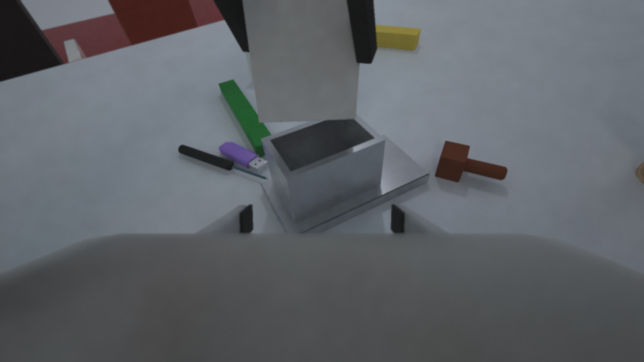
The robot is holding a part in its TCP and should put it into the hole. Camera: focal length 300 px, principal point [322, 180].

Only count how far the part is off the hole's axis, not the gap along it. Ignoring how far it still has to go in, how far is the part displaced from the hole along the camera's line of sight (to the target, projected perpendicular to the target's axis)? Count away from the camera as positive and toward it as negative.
+6 mm
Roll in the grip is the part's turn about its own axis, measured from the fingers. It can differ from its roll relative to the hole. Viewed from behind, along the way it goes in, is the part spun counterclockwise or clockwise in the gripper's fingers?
counterclockwise
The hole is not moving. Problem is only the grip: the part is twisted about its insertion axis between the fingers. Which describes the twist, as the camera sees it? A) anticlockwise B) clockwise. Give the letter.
A
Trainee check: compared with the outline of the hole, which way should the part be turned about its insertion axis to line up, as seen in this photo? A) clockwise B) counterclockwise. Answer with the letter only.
B
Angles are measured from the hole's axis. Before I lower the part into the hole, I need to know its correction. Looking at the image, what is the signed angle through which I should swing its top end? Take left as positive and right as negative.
5°
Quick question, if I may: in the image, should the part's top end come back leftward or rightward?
It should come back 5° leftward.
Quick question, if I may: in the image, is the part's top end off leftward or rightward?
It is off 5° rightward.
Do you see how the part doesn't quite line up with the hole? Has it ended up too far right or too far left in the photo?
It's ended up too far left.
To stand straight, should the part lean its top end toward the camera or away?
toward
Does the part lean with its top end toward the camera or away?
away
